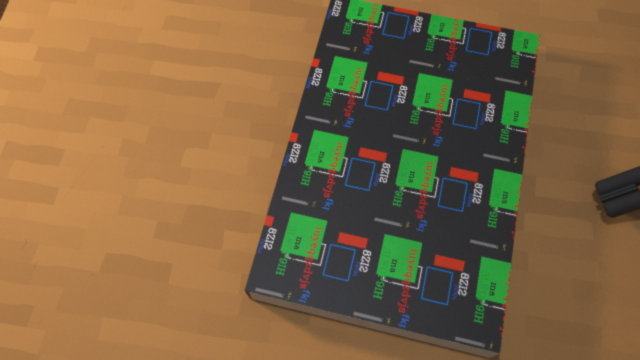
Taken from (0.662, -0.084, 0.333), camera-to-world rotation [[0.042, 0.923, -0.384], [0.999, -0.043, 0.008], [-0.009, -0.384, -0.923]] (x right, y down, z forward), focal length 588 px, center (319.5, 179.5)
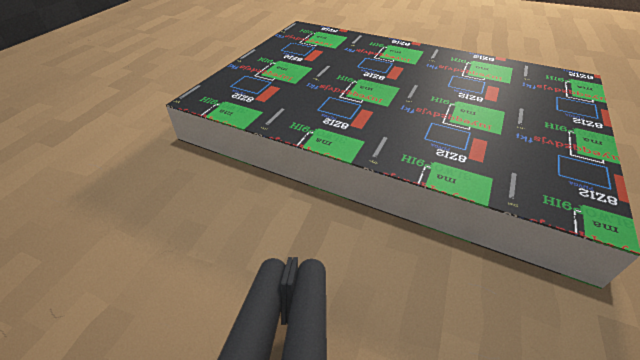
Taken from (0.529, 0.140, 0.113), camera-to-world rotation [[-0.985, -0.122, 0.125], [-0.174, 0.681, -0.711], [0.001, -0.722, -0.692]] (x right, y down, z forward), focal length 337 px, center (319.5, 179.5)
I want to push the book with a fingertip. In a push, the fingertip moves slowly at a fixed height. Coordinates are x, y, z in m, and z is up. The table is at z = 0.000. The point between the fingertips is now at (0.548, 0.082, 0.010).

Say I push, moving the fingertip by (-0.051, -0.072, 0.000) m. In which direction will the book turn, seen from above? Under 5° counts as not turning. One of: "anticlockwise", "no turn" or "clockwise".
anticlockwise

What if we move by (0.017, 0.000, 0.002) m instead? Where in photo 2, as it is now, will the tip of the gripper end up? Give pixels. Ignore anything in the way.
(243, 263)
